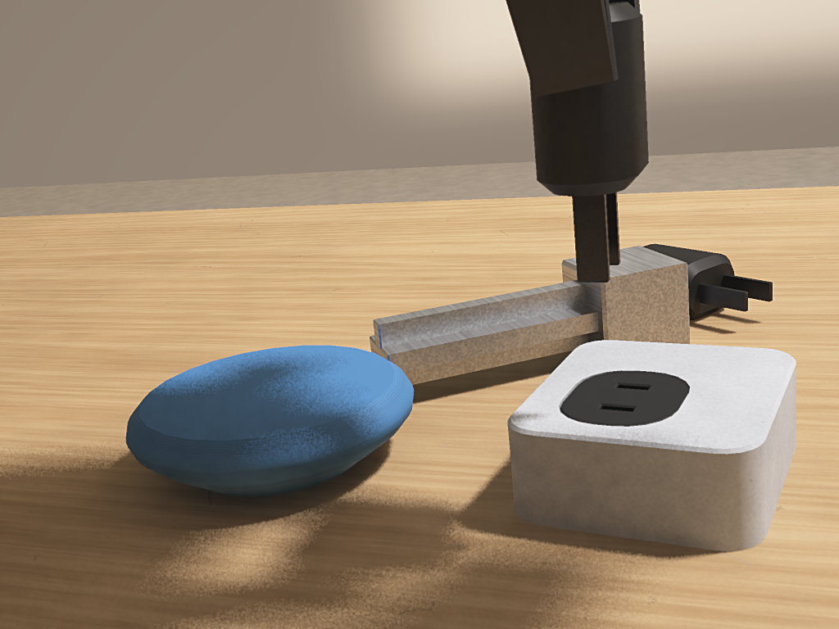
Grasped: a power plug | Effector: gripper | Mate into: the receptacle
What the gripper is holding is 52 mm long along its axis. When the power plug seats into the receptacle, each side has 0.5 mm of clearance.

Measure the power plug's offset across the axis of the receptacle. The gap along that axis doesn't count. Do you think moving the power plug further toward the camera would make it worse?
Yes
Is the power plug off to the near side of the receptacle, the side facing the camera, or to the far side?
near
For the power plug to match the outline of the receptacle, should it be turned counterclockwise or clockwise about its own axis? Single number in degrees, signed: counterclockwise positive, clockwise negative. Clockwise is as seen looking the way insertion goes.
-7
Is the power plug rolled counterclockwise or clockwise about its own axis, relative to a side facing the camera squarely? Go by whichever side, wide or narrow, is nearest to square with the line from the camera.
Clockwise
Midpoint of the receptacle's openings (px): [624, 396]
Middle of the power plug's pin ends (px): [599, 273]
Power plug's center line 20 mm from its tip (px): [594, 176]
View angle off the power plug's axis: 75 degrees
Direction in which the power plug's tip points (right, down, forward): [0.10, 0.95, 0.29]
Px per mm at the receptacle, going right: 4.6
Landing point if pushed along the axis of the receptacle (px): [607, 417]
